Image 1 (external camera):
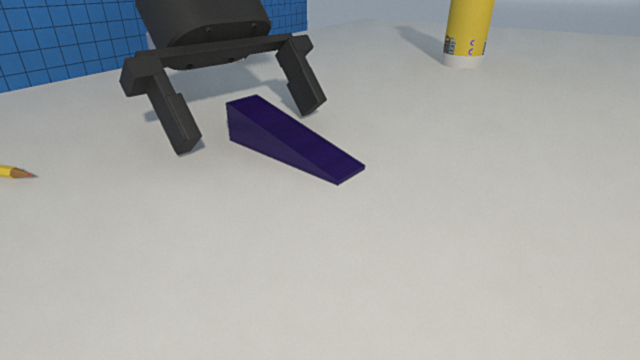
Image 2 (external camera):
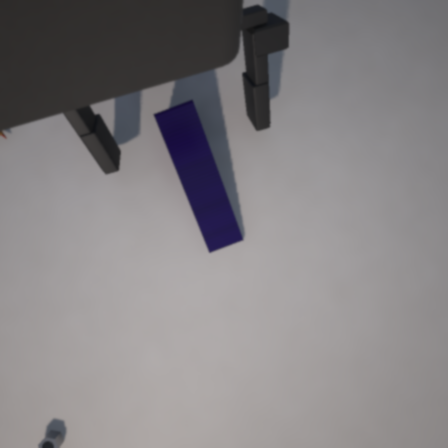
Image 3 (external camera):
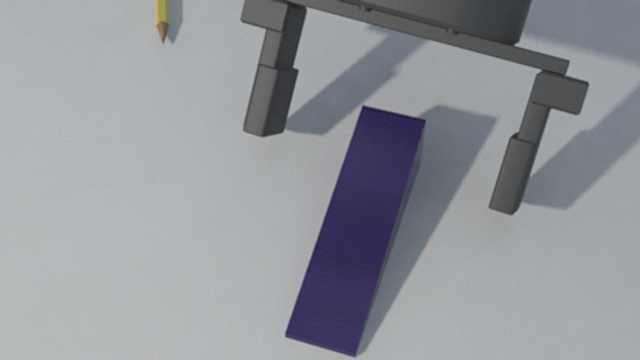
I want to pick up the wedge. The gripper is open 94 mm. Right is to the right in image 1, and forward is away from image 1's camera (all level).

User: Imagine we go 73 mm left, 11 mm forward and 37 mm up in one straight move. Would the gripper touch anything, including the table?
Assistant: No
